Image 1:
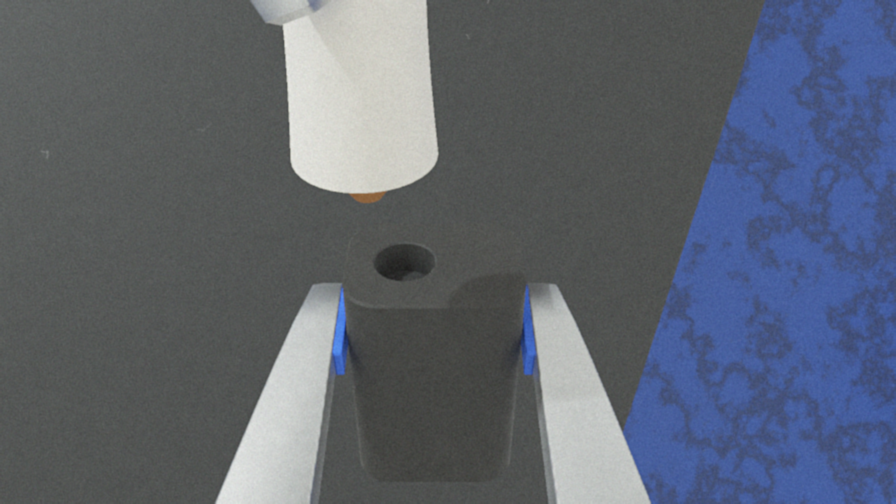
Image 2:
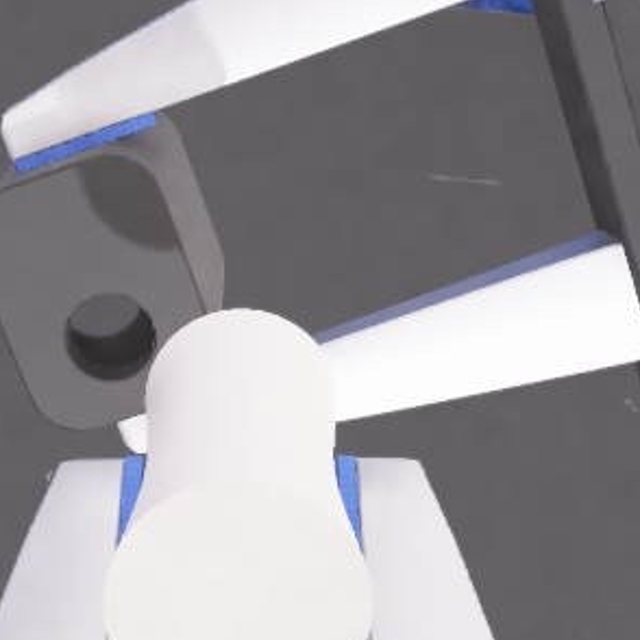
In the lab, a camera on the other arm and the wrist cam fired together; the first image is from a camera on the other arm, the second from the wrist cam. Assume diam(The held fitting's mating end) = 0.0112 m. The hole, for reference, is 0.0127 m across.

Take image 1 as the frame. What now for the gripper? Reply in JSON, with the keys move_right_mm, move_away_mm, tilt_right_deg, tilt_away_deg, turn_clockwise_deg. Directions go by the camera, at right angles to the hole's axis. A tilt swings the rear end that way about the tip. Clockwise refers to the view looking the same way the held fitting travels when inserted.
{"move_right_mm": 6.1, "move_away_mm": 17.8, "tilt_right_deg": 0, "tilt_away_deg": 0, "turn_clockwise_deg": 0}
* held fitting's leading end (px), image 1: (367, 195)
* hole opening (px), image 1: (404, 260)
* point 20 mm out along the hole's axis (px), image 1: (401, 177)
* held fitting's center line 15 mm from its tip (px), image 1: (362, 111)
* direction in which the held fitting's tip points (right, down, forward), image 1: [0.00, 0.79, 0.61]
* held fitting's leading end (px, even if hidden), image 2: (241, 383)
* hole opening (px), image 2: (109, 337)
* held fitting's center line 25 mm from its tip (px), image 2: (240, 449)
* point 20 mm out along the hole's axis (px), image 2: (96, 378)
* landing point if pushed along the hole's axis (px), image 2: (242, 325)
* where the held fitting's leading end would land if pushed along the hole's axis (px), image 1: (376, 320)

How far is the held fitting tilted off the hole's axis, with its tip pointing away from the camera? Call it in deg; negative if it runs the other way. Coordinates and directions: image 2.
0
